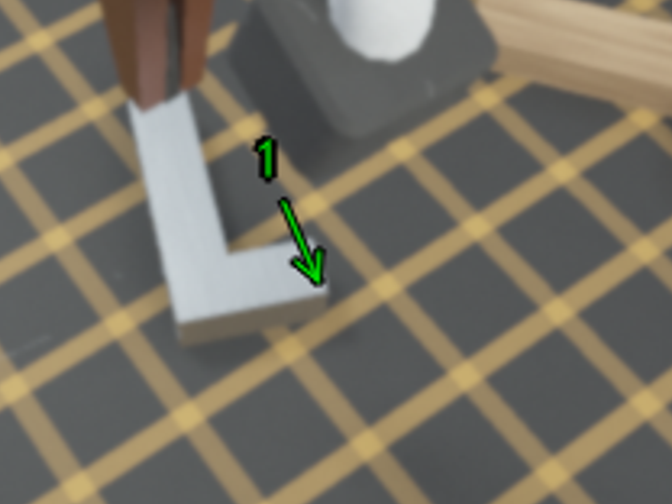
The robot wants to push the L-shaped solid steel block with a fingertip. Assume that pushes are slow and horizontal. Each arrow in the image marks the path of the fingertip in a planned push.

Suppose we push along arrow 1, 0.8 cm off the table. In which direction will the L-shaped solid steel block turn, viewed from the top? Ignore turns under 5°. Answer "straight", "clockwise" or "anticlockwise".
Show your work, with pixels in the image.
The push goes from (283, 201) to (317, 280).
In the image, it goes mostly down.
The center of mass is at (204, 230).
The push's line passes right of the center of mass.
Pushing down, right of the center of mass, turns it clockwise.
Answer: clockwise
